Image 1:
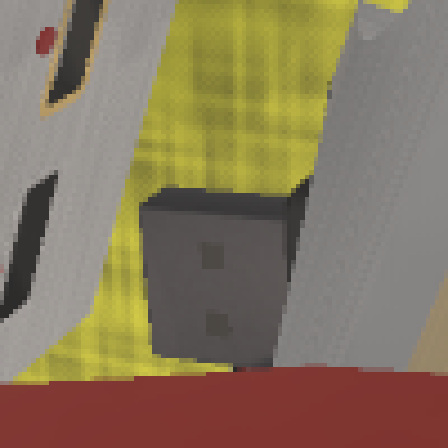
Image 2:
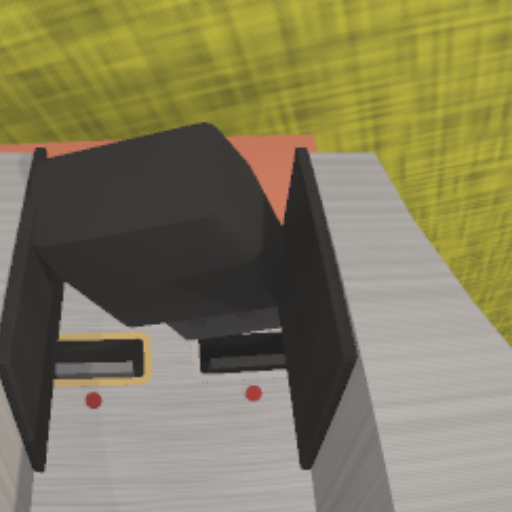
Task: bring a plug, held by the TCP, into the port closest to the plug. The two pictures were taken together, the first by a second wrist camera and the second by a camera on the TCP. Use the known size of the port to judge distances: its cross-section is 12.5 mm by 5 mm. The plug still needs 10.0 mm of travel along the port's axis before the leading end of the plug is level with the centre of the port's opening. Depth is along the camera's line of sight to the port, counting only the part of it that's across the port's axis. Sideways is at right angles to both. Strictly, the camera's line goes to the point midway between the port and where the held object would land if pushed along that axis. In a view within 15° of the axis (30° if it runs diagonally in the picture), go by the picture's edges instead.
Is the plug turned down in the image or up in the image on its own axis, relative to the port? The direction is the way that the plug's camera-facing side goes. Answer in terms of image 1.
Up
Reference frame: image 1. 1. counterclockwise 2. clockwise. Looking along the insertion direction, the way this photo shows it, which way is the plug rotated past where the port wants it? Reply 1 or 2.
2
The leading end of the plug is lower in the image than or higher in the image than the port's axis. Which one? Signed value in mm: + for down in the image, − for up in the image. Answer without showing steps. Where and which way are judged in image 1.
-3.0
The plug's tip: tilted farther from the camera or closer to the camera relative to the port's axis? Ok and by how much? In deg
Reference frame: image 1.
Farther, 12°
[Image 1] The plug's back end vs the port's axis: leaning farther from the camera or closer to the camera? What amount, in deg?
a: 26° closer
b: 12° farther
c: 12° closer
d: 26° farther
c
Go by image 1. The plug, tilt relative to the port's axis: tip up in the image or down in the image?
Down
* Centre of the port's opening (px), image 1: (27, 248)
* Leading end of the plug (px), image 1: (157, 271)
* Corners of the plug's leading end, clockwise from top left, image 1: (135, 204), (163, 184), (176, 333), (150, 357)
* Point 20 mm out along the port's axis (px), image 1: (260, 368)
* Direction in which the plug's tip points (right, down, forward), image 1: [-0.96, -0.04, 0.29]
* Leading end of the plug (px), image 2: (236, 315)
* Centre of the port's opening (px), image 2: (249, 352)
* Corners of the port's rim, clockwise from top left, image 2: (198, 336), (296, 330), (301, 368), (200, 374)
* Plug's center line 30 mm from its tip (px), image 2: (125, 190)
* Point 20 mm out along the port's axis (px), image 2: (274, 294)
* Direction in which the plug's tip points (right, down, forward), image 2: [0.36, 0.48, 0.80]
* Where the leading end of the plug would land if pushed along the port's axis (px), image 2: (228, 342)
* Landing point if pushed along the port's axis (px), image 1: (43, 212)
